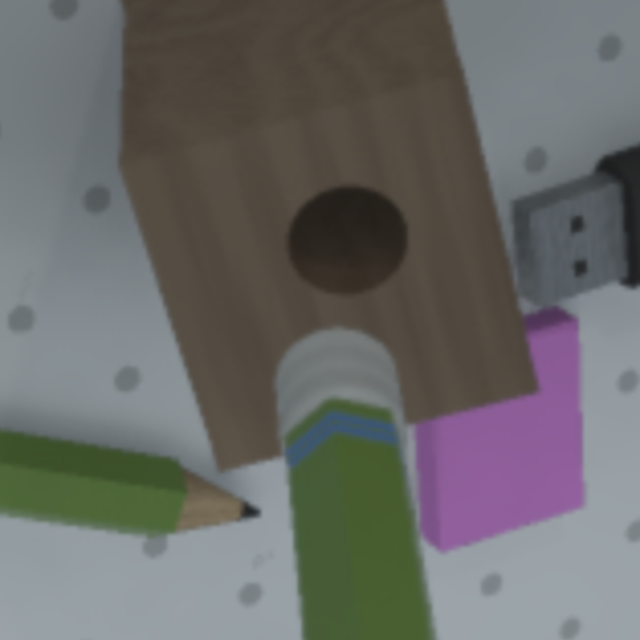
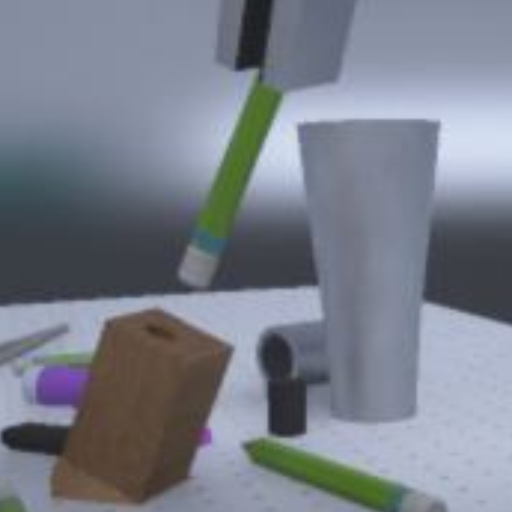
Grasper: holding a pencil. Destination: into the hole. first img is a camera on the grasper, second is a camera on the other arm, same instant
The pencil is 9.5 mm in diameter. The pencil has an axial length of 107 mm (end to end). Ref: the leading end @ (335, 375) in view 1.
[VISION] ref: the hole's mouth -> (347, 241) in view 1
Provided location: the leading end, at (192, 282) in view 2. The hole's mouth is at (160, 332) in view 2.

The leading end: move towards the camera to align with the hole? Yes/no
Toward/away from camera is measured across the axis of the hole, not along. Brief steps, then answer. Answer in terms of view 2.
View 2: leading end at (192, 282), hole at (160, 332)
View 1: leading end at (335, 375), hole at (347, 241)
Let g be the gap along the axis, d the offset away from view 2's camera, and s the offset to the right in view 2
s ≈ 3.8 mm
In view 2 it looks 16.6 mm out along the axis: 0.95 g + 0.31 d = 16.6
In view 1 it looks 10.2 mm out along the axis: 0.44 g + 0.78 d + 0.44 s = 10.2
Solving: g = 17.0 mm, d = 1.3 mm
=> yes
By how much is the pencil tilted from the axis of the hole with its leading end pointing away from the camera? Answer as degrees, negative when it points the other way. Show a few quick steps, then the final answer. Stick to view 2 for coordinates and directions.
If it were straight, the pencil would be seen about 75° from end-on
It's seen about 76° from end-on
Its tail end leans 76 - 75 = 1° away from the camera, so its leading end points towards the camera
=> -1
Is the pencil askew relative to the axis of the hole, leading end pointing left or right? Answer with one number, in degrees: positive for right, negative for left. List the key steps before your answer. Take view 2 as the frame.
Leading end at (192, 282)
50 mm back along its center line: (255, 122)
If it were straight, that would be at (252, 121)
The difference has a component of 3.0 px right
At about 3.54 px/mm, that's 3.0 / 3.54 = 0.8 mm
Its tail end leans asin(0.8 / 50) = 1° that way, so its leading end points left
=> -1
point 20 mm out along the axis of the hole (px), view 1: (366, 355)
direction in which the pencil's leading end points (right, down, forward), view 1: [0.00, -0.54, 0.84]
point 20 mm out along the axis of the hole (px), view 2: (182, 270)
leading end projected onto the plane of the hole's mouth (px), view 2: (173, 335)
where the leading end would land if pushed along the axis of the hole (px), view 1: (321, 276)
